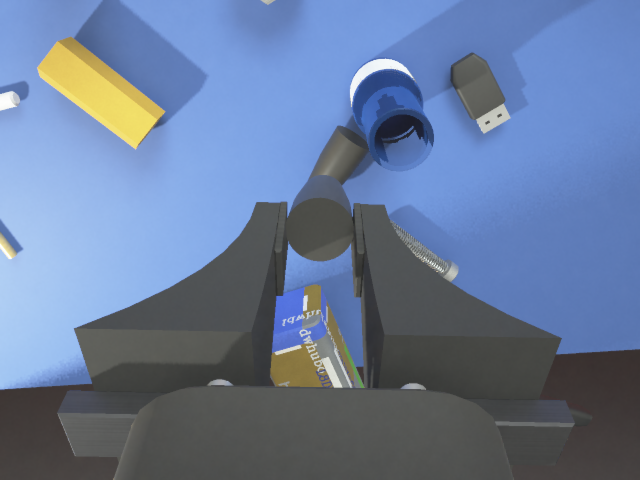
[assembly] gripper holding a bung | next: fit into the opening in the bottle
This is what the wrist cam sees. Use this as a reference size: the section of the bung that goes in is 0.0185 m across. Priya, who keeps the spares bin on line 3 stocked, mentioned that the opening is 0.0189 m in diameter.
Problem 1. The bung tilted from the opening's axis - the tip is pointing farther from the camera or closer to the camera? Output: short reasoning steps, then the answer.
Tip at (323, 195)
30 mm back along its center line: (319, 228)
If it were straight, that would be at (322, 236)
The difference has a component of 8.6 px closer to the camera
At about 3.1 px/mm, that's 8.6 / 3.1 = 2.8 mm
Its rear end leans asin(2.8 / 30) = 5° that way, so its tip points farther from the camera
Answer: farther
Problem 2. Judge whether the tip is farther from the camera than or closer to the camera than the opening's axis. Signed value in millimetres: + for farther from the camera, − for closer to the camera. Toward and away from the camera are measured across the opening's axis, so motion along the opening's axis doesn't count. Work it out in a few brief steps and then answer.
Tip at (323, 195), opening at (401, 140)
Gap along the axis ≈ 16.3 mm
Pushed straight in, it lands at (323, 177)
Its miss has a component of 22.2 px farther from the camera
Scale that way ≈ 2.65 px/mm
Offset = 22.2 / 2.65 = 8.4 mm
Answer: 8.4
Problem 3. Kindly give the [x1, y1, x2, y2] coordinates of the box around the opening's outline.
[374, 114, 427, 166]
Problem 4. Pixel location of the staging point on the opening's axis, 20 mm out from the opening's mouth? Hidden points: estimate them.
(408, 160)
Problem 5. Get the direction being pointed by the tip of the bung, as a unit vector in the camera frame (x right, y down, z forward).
[0.04, -0.39, 0.92]
